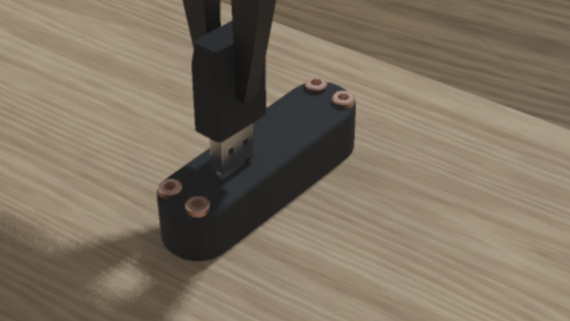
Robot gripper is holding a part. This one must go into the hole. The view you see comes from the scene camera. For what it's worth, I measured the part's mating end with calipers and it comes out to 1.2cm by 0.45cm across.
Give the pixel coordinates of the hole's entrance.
(232, 163)
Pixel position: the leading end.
(232, 161)
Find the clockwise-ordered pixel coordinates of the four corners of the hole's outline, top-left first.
(209, 171), (241, 147), (255, 155), (222, 179)
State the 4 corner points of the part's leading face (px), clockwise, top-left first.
(210, 168), (242, 148), (254, 154), (222, 174)
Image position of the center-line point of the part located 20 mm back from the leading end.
(230, 96)
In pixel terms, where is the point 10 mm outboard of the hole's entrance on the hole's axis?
(231, 133)
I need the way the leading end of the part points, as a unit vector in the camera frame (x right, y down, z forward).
[0.02, 0.76, 0.65]
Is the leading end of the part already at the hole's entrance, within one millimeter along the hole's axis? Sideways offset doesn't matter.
yes
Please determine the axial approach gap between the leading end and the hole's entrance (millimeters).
0.7
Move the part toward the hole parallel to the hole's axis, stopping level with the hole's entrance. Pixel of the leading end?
(232, 163)
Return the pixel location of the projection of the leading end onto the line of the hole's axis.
(232, 161)
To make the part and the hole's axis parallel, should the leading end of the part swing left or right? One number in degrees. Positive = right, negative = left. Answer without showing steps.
1
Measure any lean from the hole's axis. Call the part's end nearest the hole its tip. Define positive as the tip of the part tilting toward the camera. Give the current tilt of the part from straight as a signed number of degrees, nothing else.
5
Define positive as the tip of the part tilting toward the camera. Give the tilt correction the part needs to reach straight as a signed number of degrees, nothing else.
-5
